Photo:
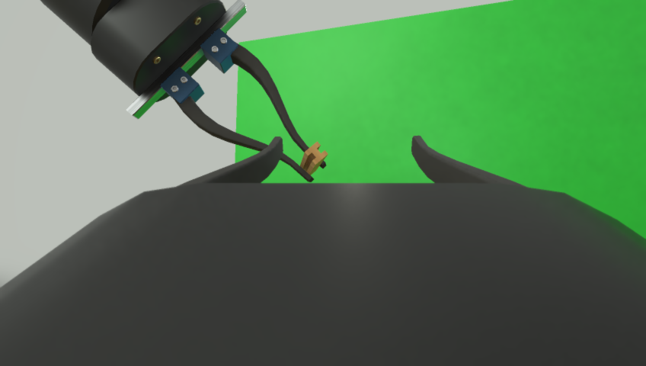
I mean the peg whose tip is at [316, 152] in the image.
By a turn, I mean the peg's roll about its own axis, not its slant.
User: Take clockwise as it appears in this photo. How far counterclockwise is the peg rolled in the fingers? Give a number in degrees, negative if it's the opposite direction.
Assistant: -8

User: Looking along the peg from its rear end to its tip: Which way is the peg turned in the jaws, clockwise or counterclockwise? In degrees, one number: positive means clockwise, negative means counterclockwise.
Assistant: -8
